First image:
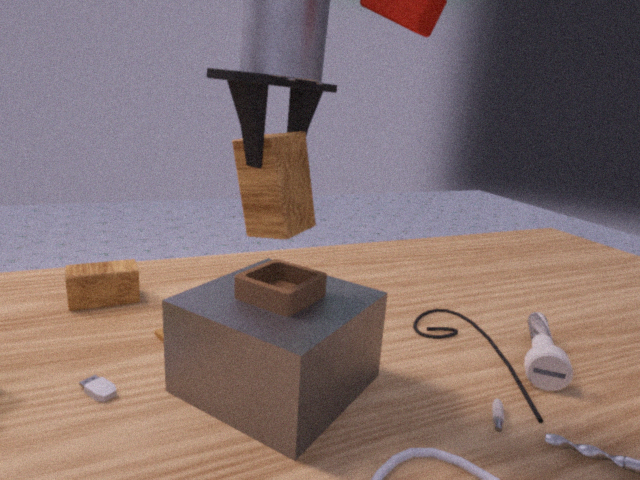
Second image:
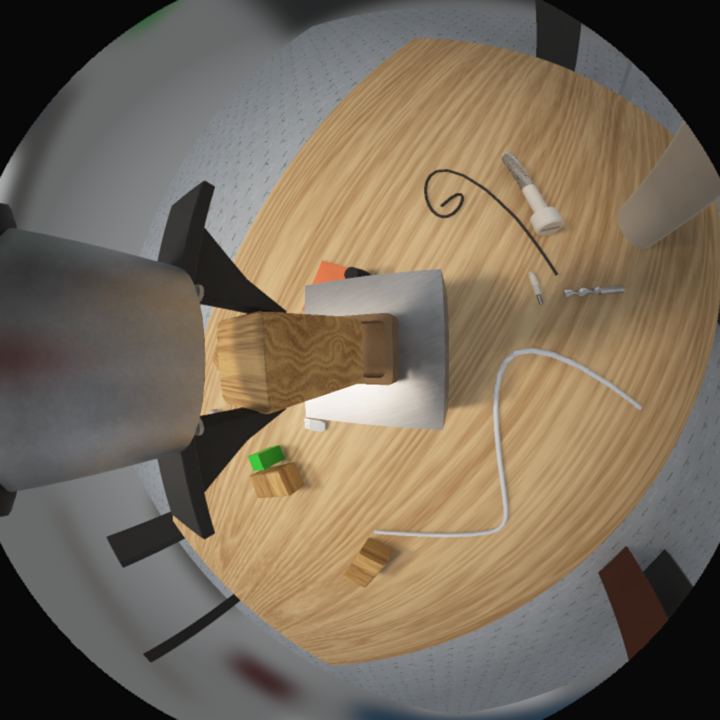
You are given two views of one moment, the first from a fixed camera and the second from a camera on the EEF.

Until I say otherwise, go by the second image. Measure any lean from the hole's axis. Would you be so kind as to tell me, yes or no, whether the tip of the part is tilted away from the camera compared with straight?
No
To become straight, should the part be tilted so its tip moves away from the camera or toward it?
It should be tilted so its tip moves away from the camera.
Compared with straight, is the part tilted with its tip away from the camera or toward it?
It's tilted with its tip toward the camera.
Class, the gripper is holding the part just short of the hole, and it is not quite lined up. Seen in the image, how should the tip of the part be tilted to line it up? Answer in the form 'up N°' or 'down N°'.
down 5°
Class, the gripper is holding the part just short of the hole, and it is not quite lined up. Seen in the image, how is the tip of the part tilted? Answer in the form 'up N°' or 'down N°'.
up 5°
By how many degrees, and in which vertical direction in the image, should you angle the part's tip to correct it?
5° down
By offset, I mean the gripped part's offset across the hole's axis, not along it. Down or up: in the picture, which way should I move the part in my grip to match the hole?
up
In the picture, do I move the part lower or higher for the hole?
Move it higher in the picture.
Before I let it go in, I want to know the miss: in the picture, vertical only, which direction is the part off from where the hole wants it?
Down
